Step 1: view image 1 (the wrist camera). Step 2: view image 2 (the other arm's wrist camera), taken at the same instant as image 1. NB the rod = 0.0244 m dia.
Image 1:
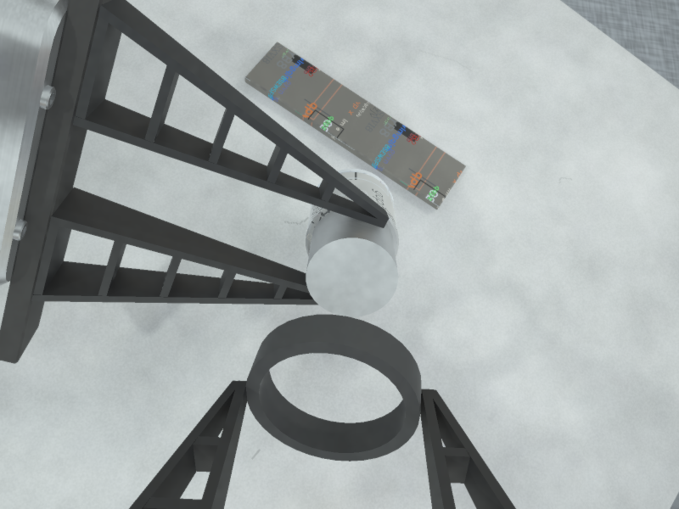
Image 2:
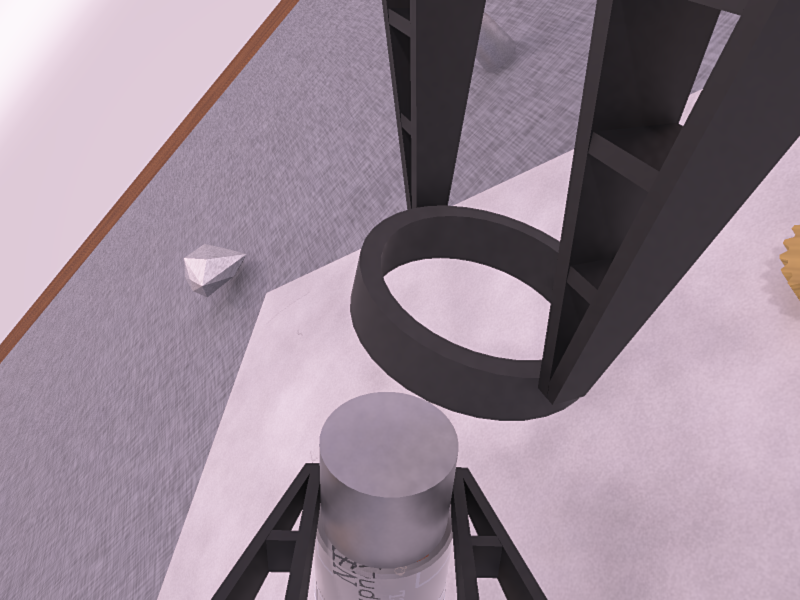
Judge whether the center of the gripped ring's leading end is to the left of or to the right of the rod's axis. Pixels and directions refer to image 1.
left

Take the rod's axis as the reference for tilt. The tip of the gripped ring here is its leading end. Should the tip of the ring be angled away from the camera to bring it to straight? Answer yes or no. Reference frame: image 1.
yes

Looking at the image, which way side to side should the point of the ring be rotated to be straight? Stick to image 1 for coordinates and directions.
Left

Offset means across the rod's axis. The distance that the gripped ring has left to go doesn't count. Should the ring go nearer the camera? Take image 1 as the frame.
Yes

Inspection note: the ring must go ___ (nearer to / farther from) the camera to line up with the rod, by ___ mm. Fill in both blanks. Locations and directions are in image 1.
Nearer to, 11.8 mm
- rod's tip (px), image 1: (351, 279)
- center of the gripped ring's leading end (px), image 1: (337, 377)
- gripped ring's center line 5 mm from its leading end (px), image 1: (333, 393)
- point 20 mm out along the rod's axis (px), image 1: (351, 323)
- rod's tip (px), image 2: (389, 440)
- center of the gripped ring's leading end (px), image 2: (473, 322)
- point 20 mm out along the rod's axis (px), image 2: (394, 352)
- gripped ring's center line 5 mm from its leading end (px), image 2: (482, 298)
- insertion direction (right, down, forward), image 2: [-0.05, 0.81, 0.58]
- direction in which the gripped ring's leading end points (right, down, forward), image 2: [-0.21, 0.75, 0.63]
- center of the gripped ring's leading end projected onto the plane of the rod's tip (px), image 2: (456, 434)
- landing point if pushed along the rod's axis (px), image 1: (339, 315)

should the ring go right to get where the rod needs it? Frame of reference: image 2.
no

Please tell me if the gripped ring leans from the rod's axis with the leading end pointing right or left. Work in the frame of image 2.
left

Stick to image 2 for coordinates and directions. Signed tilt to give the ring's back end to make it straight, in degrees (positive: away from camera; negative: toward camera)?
+3.4°

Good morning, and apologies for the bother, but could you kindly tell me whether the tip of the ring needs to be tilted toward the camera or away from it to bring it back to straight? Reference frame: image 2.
Toward
